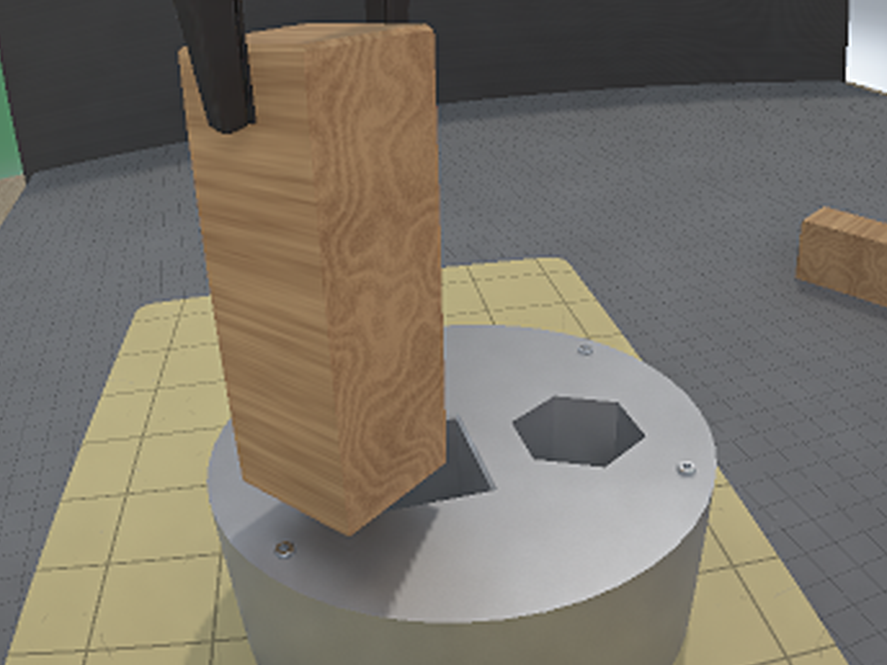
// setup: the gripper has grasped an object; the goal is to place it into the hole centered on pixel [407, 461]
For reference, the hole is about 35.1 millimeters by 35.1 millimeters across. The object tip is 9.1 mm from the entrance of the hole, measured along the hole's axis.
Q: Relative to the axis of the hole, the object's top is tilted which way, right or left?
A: right
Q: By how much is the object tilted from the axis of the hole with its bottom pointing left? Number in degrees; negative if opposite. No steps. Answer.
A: +2
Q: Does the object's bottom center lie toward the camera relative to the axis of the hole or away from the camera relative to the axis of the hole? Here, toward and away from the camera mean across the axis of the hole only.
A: toward
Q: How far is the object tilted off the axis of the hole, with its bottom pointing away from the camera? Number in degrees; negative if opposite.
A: 0
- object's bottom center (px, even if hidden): [344, 475]
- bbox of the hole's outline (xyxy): [330, 415, 492, 515]
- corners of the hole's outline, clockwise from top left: [330, 437], [455, 415], [492, 488], [350, 515]
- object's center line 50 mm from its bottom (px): [325, 276]
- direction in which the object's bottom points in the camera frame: [0.04, 0.86, 0.50]
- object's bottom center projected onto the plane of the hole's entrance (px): [349, 505]
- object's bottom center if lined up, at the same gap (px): [404, 432]
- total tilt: 2 degrees
